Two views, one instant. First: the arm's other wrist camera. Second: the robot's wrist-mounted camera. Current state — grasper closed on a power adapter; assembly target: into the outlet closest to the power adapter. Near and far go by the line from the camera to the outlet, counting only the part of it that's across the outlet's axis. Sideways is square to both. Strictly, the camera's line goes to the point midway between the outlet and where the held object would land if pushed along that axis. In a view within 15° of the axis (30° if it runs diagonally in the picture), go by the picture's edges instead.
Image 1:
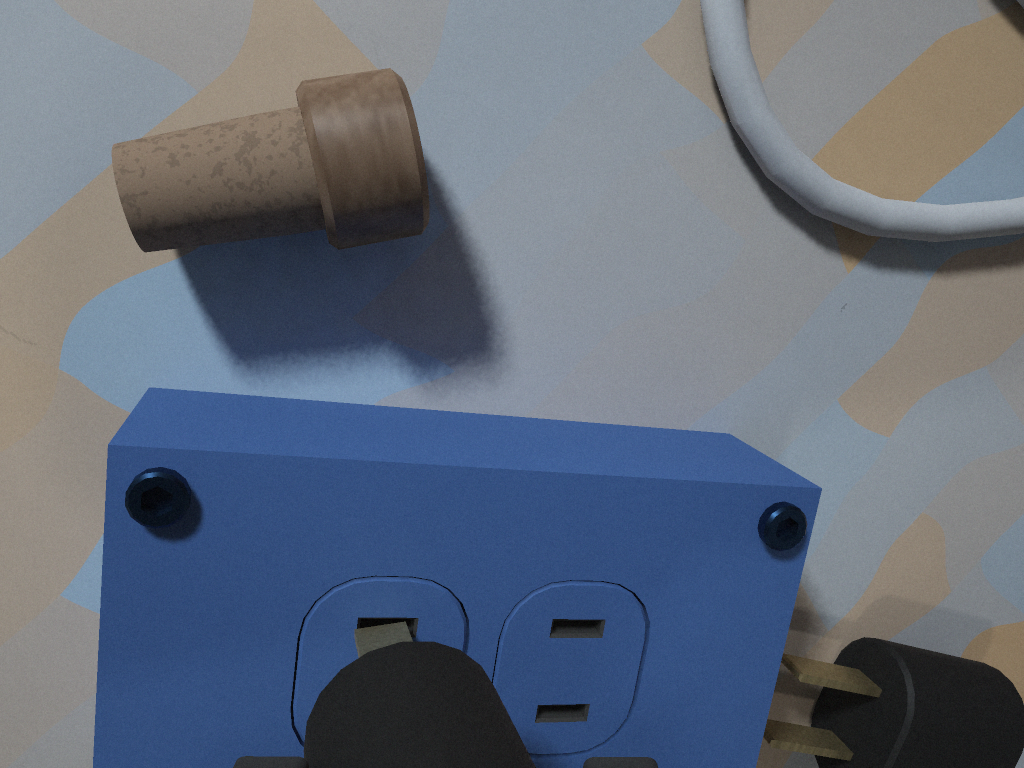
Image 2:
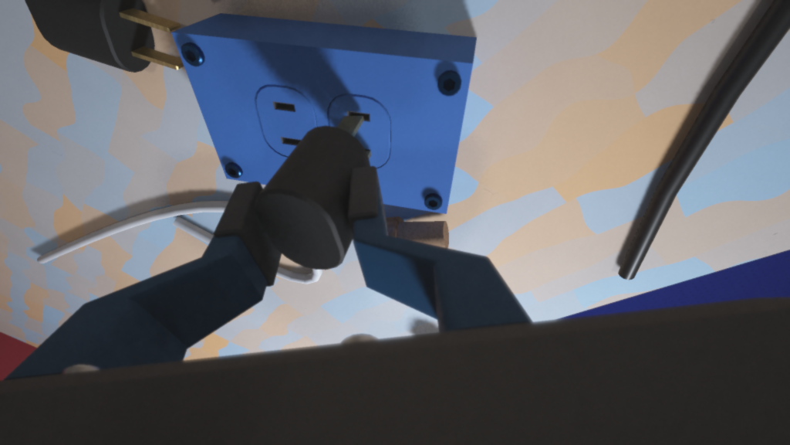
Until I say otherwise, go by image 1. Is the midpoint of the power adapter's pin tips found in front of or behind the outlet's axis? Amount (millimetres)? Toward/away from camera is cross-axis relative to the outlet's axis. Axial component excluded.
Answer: 0.0 mm
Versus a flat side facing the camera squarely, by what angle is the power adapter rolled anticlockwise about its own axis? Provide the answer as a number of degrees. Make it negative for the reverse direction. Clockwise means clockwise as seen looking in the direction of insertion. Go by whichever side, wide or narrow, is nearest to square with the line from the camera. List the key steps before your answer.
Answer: Across its tip, its midline runs from (356, 681) to (407, 672)
Square to the camera, that would run from (357, 685) to (406, 668)
So it's rolled about 11° clockwise
=> -11
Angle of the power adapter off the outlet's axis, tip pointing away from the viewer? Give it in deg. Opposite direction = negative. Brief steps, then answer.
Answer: If it were straight, the power adapter would be seen about 34° from end-on
It's seen about 30° from end-on
Its back end leans 34 - 30 = 4° toward the viewer, so its tip points away from the viewer
=> 4
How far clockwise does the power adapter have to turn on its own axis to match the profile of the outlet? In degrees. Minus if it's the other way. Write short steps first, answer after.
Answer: Across its tip, its midline runs from (356, 681) to (407, 672)
Matched to the outlet, that would run from (357, 677) to (407, 676)
So it's rolled about 9° anticlockwise
=> 9
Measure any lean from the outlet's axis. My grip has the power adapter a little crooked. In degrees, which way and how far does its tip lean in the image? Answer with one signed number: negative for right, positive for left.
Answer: 3°
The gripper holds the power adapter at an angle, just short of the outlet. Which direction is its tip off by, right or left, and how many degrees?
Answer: Left, 3 degrees
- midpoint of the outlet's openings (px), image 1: (381, 673)
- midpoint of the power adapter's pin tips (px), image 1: (382, 676)
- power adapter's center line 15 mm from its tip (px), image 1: (401, 747)
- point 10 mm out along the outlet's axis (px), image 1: (389, 723)
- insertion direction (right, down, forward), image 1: [-0.25, -0.24, 0.94]
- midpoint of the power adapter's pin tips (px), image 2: (358, 135)
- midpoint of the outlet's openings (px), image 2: (359, 134)
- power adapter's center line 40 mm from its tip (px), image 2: (308, 220)
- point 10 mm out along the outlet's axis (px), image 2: (350, 149)
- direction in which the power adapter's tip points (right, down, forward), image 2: [0.24, -0.71, 0.66]
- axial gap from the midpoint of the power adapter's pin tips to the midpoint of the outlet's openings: 0.7 mm
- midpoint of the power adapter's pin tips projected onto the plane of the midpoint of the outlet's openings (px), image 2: (359, 134)
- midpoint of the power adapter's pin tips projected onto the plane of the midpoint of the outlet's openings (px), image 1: (381, 673)
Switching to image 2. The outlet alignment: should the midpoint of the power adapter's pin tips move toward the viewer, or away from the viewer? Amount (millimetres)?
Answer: 0.0 mm
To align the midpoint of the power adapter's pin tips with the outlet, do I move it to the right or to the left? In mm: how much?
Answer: right, 0.1 mm
